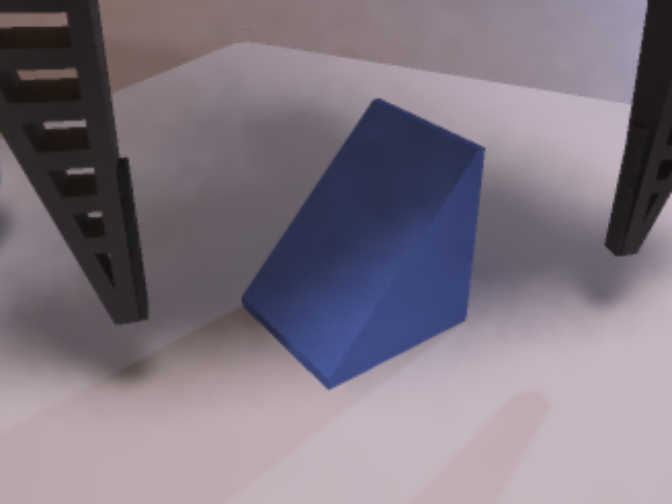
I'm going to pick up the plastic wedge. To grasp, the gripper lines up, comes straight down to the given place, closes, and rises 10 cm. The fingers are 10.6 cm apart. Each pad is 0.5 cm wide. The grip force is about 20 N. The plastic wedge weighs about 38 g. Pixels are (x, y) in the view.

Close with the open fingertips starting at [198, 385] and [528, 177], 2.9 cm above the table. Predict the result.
It slips out as the fingers close.
